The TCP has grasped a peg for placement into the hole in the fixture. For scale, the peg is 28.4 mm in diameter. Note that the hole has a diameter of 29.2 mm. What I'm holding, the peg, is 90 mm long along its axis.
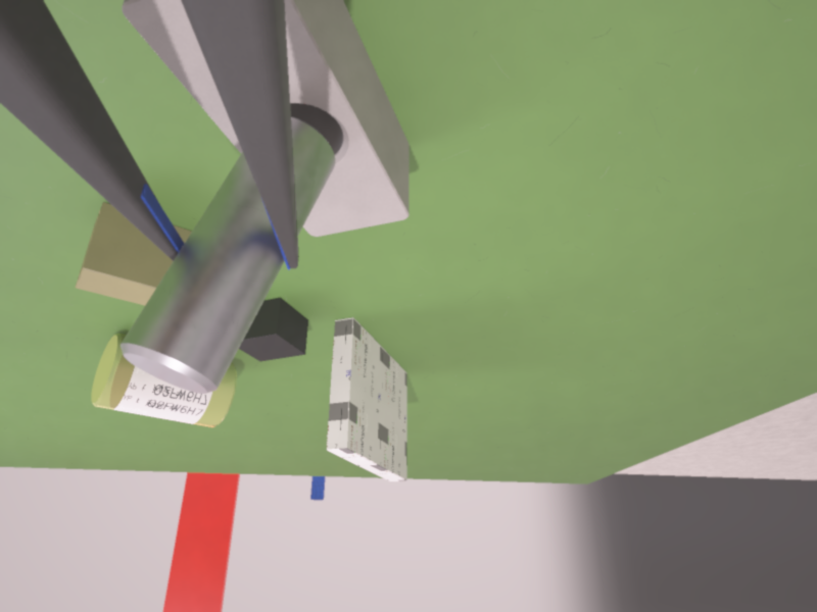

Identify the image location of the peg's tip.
(299, 143)

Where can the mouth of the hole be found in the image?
(302, 139)

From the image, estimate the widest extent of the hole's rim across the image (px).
84 px

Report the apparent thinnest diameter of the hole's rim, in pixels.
57 px

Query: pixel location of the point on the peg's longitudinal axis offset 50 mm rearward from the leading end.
(232, 259)

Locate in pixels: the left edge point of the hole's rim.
(259, 131)

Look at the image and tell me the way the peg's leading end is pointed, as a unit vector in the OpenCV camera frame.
[0.33, -0.84, 0.43]

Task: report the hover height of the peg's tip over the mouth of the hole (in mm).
4 mm

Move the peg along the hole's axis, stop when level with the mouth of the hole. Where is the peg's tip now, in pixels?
(300, 134)

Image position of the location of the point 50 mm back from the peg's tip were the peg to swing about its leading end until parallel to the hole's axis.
(285, 266)

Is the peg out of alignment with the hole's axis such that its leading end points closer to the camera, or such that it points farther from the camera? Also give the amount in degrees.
Closer, 5°

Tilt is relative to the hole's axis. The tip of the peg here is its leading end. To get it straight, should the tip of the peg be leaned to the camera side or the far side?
Lean it 5° to the far side.

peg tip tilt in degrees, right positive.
19

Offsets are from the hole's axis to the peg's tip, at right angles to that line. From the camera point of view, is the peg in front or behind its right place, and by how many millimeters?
In front, 2 mm

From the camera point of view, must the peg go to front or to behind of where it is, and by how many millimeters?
To behind, 2 mm

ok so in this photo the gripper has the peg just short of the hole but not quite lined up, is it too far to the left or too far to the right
too far to the left
